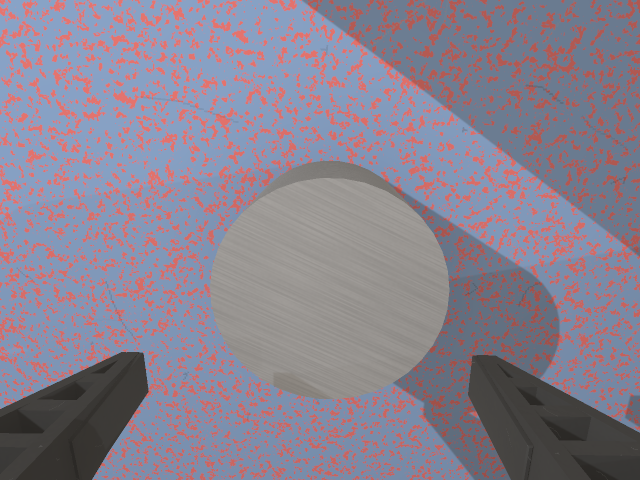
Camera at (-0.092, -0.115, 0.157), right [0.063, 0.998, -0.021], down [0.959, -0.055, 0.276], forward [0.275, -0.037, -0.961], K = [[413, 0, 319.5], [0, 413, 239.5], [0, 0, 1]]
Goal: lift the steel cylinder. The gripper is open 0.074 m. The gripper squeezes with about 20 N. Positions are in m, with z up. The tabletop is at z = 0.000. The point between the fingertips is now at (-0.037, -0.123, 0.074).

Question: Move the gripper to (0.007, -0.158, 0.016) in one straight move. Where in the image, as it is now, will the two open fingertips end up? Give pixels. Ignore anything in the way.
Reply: (143, 386) and (329, 388)

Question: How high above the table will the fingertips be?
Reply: 0.016 m

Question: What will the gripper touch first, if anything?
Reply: The steel cylinder
